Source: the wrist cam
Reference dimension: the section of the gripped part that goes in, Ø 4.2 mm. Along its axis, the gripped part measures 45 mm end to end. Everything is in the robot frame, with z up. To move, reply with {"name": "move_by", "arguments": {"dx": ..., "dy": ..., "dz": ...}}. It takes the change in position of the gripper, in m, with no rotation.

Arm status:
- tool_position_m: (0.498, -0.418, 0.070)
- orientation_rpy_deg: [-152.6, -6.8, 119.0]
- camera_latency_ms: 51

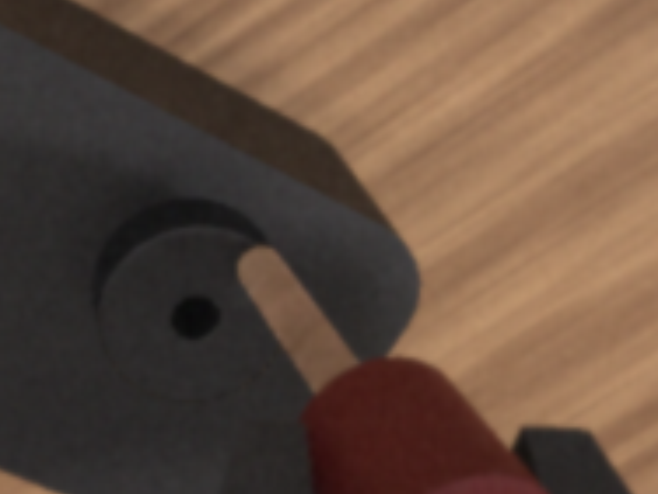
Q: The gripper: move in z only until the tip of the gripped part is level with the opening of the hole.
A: {"name": "move_by", "arguments": {"dx": 0.000, "dy": 0.000, "dz": 0.000}}

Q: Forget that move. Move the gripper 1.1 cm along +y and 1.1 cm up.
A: {"name": "move_by", "arguments": {"dx": 0.000, "dy": 0.011, "dz": 0.011}}
